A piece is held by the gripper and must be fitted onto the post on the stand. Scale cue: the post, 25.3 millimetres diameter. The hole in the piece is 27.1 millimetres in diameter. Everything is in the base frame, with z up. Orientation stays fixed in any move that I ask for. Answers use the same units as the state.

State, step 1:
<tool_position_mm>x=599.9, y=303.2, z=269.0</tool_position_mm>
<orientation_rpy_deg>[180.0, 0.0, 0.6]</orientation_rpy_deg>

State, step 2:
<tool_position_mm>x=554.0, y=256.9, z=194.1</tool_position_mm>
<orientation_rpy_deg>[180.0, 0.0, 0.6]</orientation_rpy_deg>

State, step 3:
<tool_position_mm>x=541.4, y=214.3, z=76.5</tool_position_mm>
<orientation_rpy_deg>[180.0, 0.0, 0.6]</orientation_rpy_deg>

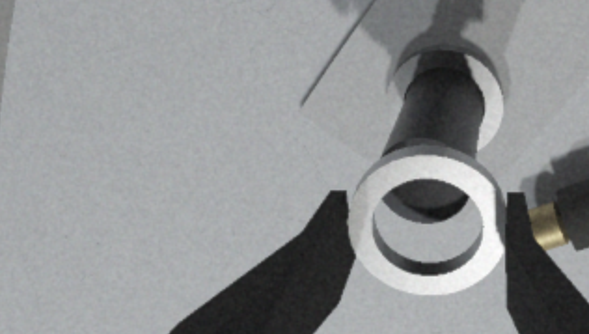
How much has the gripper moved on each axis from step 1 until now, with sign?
x=-58.5, y=-88.9, z=-192.5
